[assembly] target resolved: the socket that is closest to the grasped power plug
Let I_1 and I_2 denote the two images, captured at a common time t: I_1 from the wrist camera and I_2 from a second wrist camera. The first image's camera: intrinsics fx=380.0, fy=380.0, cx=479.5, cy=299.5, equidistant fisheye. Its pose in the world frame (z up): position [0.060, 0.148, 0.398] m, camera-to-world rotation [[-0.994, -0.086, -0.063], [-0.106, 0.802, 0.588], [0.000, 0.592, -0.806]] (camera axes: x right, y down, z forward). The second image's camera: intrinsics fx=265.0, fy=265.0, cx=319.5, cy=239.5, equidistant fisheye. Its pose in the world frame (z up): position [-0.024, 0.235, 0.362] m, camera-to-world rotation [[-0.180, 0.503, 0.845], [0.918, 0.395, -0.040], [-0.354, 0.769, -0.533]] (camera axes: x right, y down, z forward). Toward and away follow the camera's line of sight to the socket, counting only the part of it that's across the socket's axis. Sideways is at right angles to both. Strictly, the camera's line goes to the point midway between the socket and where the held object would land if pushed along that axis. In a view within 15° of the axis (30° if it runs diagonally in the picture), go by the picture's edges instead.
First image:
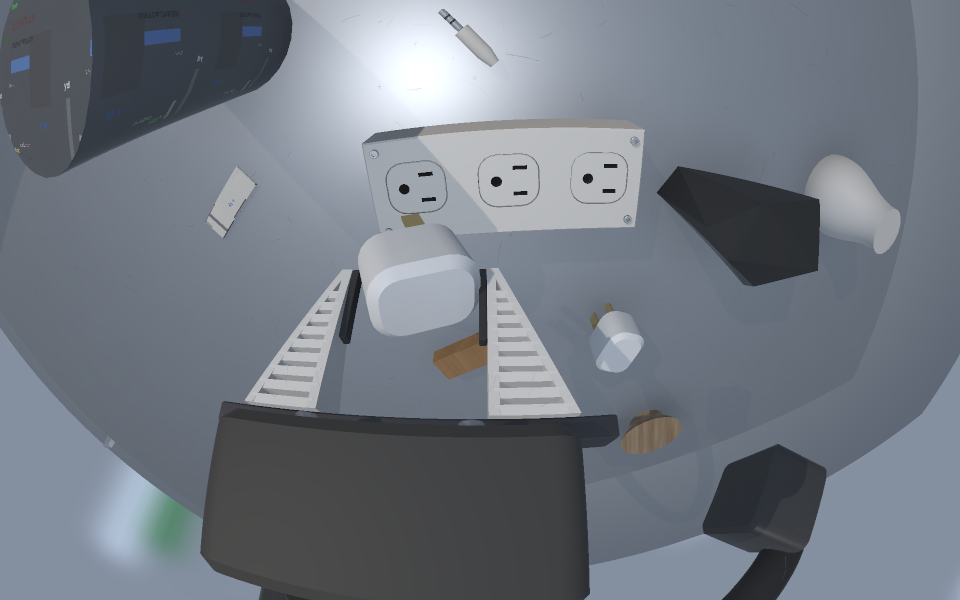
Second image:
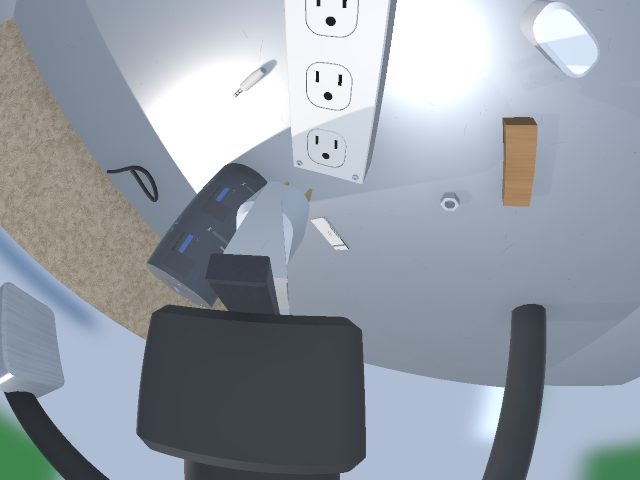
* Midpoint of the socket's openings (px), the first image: (416, 188)
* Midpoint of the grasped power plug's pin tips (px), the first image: (397, 234)
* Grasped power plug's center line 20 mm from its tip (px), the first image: (409, 261)
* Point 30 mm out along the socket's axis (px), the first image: (405, 213)
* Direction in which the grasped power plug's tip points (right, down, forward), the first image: [-0.37, -0.57, 0.73]
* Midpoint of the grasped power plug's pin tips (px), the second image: (297, 199)
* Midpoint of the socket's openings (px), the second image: (326, 148)
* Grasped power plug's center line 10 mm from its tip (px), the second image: (289, 207)
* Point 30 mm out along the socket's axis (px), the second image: (308, 177)
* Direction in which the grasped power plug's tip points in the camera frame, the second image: [0.28, -0.52, 0.81]
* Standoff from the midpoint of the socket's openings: 47.4 mm
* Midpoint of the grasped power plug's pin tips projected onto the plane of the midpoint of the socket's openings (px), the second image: (327, 149)
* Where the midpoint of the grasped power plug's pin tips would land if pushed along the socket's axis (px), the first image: (416, 189)
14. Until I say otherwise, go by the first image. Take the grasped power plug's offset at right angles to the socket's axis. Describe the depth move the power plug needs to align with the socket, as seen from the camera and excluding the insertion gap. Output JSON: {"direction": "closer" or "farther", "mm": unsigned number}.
{"direction": "closer", "mm": 0.9}
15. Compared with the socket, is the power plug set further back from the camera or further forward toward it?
Further back
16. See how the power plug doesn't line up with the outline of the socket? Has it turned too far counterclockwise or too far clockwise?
clockwise
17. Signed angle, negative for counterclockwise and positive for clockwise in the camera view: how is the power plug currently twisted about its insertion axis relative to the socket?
4°
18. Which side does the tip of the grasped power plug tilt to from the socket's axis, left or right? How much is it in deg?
Left, 20°
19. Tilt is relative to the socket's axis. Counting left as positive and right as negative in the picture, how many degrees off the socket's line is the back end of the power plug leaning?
-20°
